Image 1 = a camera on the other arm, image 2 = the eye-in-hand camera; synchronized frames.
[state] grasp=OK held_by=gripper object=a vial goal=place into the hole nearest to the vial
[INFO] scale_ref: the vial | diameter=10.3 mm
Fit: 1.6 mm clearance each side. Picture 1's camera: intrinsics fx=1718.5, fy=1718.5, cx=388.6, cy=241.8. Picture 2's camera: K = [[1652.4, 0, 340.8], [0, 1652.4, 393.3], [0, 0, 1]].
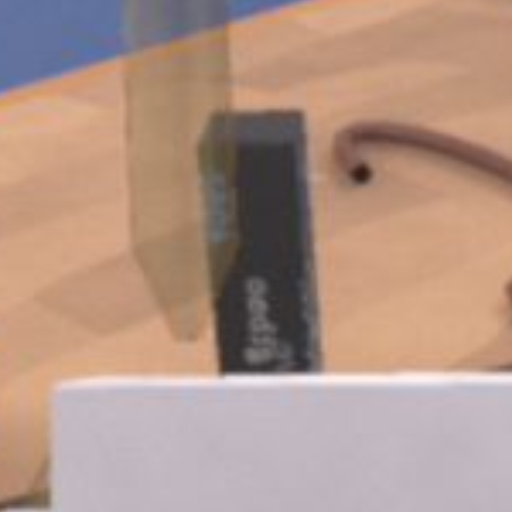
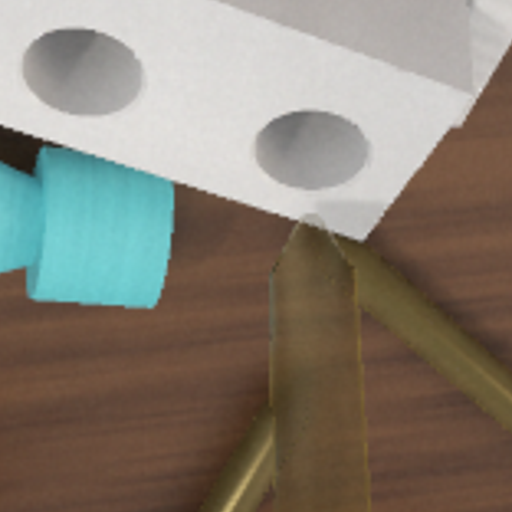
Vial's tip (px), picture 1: [188, 340]
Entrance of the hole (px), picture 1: [216, 378]
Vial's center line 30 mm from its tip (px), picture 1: [176, 36]
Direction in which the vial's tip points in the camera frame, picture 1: [0.04, 1.00, -0.03]
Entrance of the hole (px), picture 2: [311, 154]
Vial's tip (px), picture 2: [310, 220]
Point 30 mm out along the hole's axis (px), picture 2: [307, 358]
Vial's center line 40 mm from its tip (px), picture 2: [321, 500]
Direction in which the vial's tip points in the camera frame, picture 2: [-0.04, -0.81, 0.59]
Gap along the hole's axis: 3.6 mm
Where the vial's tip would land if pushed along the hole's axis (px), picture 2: [310, 198]
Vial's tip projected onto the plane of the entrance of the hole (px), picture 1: [188, 377]

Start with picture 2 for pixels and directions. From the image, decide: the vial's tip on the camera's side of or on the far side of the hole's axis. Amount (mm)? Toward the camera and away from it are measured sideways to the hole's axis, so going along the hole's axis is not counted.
Far side, 7.7 mm

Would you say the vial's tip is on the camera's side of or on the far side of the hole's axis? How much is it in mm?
Far side, 7.7 mm

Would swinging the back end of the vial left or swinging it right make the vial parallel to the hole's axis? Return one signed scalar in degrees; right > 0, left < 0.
-2

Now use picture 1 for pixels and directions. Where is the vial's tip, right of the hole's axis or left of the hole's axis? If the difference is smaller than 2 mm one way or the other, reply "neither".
Left

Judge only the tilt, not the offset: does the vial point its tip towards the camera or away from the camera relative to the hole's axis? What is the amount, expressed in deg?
Away, 1°
